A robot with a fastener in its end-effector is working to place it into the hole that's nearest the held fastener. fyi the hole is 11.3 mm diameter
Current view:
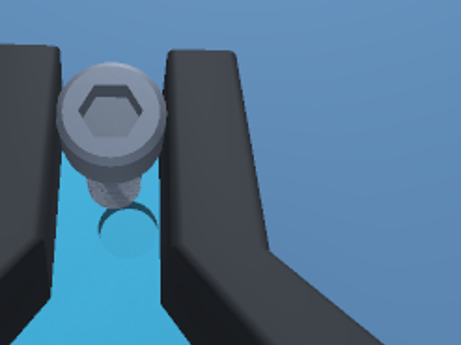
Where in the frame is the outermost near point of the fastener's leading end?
(118, 208)
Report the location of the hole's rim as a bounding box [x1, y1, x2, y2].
[98, 201, 157, 258]
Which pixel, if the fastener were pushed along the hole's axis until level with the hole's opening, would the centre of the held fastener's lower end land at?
(117, 200)
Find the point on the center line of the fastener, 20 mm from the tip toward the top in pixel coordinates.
(112, 149)
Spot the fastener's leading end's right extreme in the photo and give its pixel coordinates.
(140, 179)
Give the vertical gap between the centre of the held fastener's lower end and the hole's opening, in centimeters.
0.89
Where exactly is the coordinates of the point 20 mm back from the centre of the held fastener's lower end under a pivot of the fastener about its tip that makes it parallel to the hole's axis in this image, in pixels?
(105, 136)
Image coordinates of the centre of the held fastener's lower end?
(114, 183)
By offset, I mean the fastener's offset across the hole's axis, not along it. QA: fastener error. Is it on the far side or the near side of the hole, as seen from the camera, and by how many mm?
Far side, 6.0 mm
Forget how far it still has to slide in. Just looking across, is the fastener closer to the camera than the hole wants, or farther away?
farther away
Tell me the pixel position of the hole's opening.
(127, 229)
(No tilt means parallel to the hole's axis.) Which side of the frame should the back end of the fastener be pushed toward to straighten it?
Left
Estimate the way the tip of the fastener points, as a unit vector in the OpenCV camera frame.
[0.09, 0.40, 0.91]
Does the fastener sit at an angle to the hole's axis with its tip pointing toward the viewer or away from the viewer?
away
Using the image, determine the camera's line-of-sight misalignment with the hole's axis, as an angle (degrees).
19
